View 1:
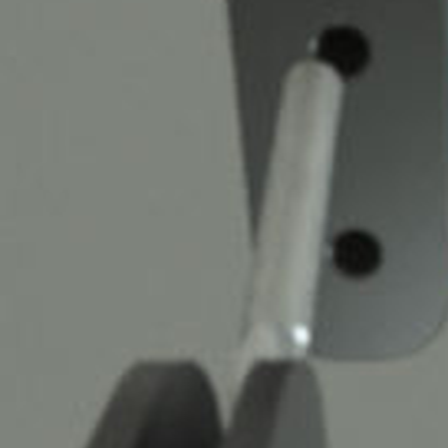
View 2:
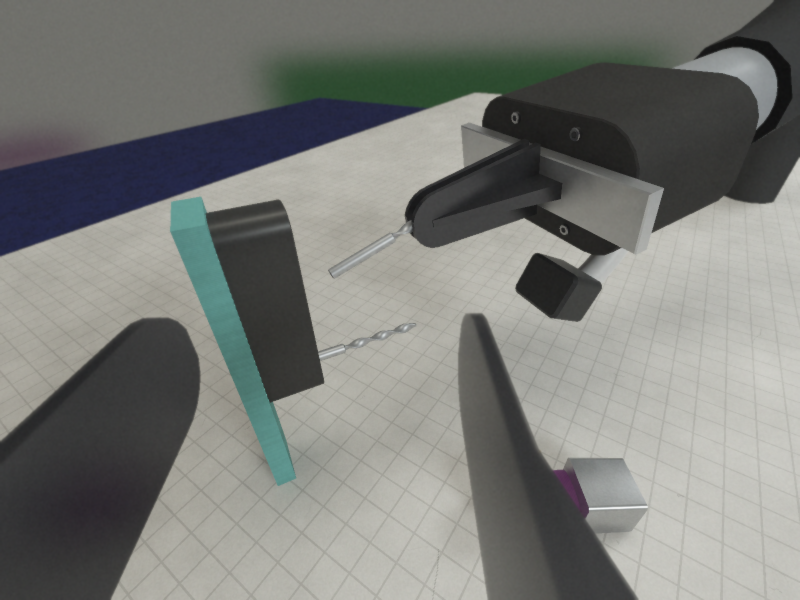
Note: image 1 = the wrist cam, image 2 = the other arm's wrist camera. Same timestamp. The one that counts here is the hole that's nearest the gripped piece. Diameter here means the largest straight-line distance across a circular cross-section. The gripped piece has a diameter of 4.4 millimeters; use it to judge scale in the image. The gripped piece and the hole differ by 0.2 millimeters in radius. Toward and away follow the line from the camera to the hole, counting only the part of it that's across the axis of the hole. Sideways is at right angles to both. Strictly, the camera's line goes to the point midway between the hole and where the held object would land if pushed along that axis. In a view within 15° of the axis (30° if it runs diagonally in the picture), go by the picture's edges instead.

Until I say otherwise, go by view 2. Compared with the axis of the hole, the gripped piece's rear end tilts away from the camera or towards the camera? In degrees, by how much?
11° towards
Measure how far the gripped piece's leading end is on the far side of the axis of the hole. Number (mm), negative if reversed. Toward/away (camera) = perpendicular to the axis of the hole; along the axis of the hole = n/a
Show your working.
View 2: leading end at [330, 274], hole at [300, 282]
View 1: leading end at [313, 82], hole at [341, 52]
Let g be the gap along the axis, d the offset away from view 2's camera, and s the offset downward in view 2
s ≈ 0.0 mm
In view 2 it looks 11.9 mm out along the axis: 0.99 g - 0.1 d = 11.9
In view 1 it looks -1.1 mm across the axis (right is positive): -1.0 d + 0.09 s = -1.1
Solving: g = 12.1 mm, d = 1.1 mm
Final answer: 1.1
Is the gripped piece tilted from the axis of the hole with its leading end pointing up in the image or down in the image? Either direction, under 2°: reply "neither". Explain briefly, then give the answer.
Leading end at [330, 274]
30 mm back along its center line: [395, 235]
If it were straight, that would be at [400, 256]
The difference has a component of 21.2 px up in the image
At about 2.5 px/mm, that's 21.2 / 2.5 = 8.5 mm
Its rear end leans asin(8.5 / 30) = 16° that way, so its leading end points down in the image
Final answer: down
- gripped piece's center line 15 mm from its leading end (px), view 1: [294, 203]
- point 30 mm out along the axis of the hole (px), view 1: [293, 160]
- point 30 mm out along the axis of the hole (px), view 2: [374, 263]
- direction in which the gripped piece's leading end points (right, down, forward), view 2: [-0.84, 0.53, -0.10]
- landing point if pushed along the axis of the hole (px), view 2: [299, 282]
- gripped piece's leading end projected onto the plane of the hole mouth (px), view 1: [330, 46]
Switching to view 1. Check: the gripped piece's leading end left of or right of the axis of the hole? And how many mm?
1.1 mm left
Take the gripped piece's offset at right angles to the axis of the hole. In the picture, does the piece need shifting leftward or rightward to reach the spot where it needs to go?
It needs shifting rightward.
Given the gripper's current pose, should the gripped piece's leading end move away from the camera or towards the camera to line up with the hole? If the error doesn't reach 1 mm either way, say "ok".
ok
